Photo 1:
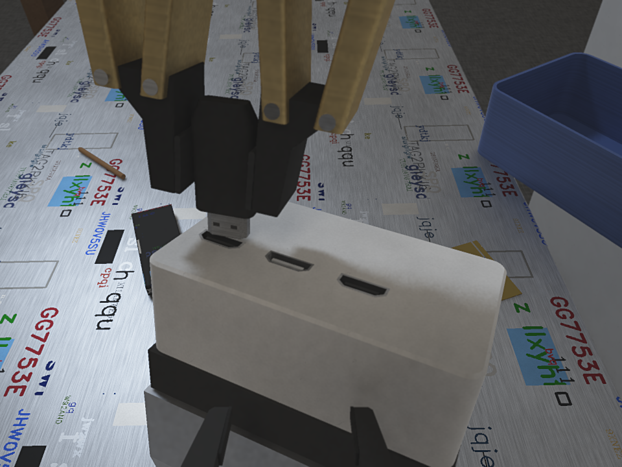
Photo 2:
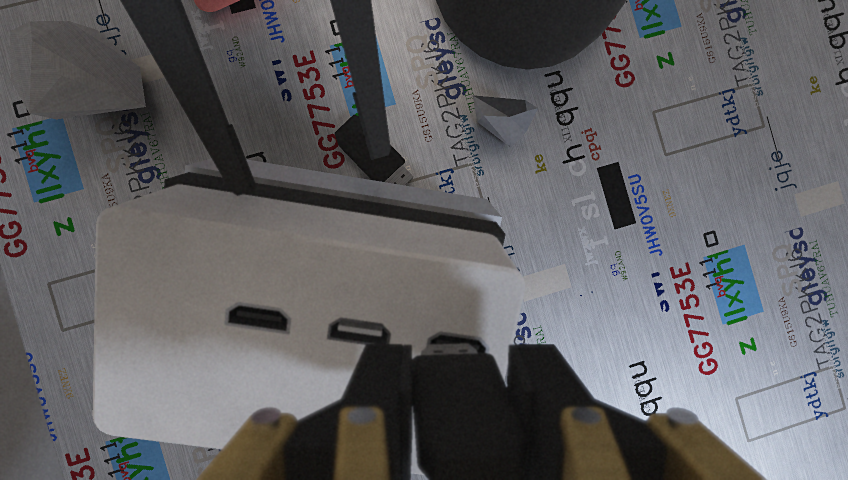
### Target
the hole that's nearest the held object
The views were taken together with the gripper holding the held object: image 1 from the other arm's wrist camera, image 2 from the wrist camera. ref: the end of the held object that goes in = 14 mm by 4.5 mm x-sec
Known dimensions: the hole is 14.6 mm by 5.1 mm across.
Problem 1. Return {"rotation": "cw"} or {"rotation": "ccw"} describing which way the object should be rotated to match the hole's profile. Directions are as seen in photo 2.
{"rotation": "cw"}
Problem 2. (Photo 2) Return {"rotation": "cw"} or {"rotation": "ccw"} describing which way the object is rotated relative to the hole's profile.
{"rotation": "ccw"}
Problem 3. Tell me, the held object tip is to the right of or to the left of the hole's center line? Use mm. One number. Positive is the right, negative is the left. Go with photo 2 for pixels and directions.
-2.7
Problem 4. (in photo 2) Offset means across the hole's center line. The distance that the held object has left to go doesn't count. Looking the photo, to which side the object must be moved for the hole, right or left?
Right
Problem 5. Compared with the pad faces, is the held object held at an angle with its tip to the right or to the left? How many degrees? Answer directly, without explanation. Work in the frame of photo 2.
4 degrees left
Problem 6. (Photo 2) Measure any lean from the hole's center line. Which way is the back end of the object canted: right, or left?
It's canted right.
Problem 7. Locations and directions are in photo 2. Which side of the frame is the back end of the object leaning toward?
Right
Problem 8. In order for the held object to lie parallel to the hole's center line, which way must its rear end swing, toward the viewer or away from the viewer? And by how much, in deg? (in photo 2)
1 degree toward
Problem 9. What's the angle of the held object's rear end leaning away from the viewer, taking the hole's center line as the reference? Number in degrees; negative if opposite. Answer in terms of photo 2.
1
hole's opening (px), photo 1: [220, 239]
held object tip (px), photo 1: [227, 233]
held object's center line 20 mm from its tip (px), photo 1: [226, 179]
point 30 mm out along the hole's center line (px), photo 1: [220, 157]
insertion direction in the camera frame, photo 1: [-0.09, 0.86, 0.50]
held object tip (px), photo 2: [448, 351]
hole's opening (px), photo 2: [458, 346]
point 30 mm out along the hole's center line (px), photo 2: [471, 412]
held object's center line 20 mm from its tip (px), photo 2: [458, 394]
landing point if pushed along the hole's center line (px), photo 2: [447, 346]
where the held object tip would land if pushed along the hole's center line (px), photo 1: [227, 241]
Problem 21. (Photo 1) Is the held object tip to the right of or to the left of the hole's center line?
right
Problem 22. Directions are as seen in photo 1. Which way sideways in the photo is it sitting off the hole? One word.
right
